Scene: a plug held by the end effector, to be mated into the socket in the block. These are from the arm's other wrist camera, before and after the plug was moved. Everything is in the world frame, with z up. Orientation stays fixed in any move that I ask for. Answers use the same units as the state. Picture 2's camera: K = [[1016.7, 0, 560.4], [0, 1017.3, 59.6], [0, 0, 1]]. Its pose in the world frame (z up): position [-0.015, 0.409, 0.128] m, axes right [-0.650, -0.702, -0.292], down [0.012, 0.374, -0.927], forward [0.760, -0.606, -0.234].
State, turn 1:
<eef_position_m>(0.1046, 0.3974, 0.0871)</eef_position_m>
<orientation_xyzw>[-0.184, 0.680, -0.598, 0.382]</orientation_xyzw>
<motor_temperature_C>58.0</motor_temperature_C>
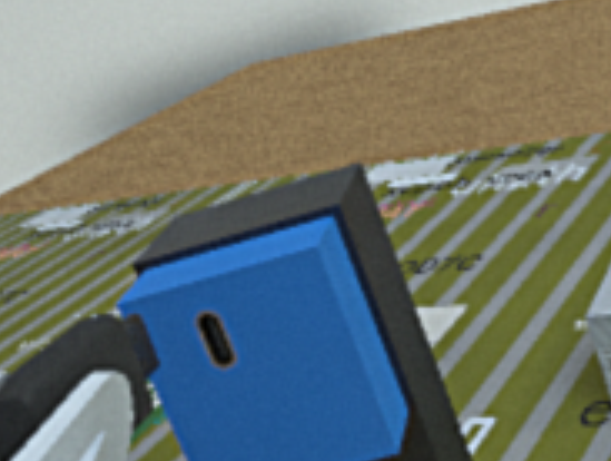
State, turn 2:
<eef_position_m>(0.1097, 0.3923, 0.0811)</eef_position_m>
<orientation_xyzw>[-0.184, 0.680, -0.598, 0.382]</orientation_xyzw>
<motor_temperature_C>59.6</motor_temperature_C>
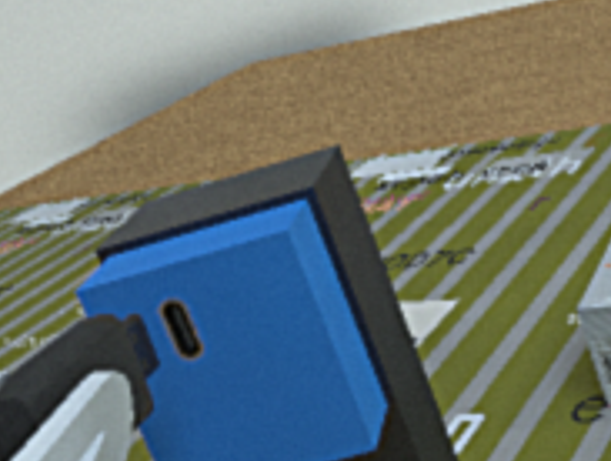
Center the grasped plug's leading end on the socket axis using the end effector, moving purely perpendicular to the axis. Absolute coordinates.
(0.1099, 0.3925, 0.0770)
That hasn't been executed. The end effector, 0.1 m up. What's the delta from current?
(0.0000, 0.0000, 0.1000)
